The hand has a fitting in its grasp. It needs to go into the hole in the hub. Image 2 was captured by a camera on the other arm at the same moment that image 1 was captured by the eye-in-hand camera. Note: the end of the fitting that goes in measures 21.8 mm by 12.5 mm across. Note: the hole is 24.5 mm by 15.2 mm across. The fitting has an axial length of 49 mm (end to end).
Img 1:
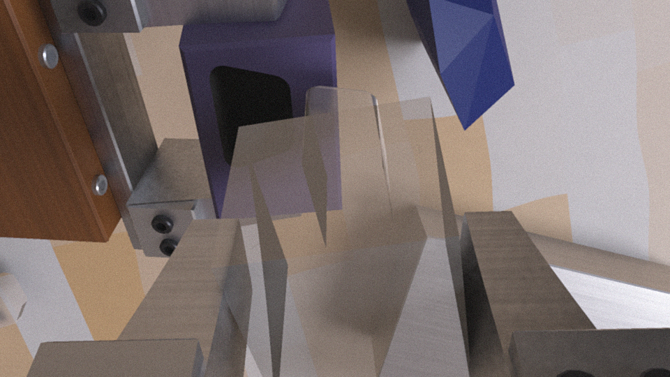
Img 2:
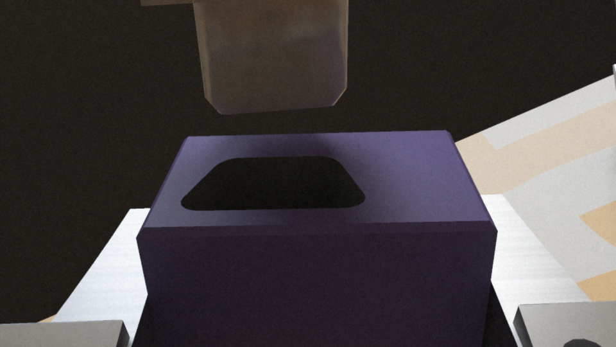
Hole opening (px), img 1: (255, 117)
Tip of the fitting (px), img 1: (348, 122)
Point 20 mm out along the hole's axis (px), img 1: (253, 180)
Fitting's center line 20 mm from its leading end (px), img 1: (350, 190)
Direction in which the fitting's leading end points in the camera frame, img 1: [0.00, -0.66, 0.75]
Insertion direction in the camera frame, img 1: [-0.09, -0.64, 0.76]
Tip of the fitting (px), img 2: (275, 96)
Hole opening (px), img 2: (275, 180)
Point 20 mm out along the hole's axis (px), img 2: (265, 38)
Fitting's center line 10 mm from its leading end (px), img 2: (271, 36)
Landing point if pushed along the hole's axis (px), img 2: (277, 128)
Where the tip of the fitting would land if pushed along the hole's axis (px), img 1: (345, 106)
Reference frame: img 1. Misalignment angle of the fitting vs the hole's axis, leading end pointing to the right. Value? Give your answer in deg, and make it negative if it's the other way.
5
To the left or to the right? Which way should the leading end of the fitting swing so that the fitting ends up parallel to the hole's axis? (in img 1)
Left
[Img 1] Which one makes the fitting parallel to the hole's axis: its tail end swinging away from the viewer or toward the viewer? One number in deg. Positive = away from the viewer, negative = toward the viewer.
-1
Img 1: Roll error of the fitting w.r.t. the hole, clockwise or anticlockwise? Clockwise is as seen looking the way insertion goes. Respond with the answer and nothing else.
Anticlockwise
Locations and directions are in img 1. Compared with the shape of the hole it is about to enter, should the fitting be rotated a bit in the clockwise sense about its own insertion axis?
Yes
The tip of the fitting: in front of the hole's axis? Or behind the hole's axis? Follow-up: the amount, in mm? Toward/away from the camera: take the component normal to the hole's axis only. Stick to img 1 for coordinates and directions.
1.0 mm in front
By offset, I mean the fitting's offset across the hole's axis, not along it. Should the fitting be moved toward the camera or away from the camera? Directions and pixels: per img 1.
away from the camera
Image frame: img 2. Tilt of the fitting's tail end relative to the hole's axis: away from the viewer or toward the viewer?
Toward
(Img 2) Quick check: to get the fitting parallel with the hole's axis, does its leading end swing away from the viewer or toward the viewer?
Toward
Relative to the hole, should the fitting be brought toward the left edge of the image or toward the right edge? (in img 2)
It should be brought toward the left edge.
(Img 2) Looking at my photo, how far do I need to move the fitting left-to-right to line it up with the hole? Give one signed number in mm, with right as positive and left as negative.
-0.8 mm
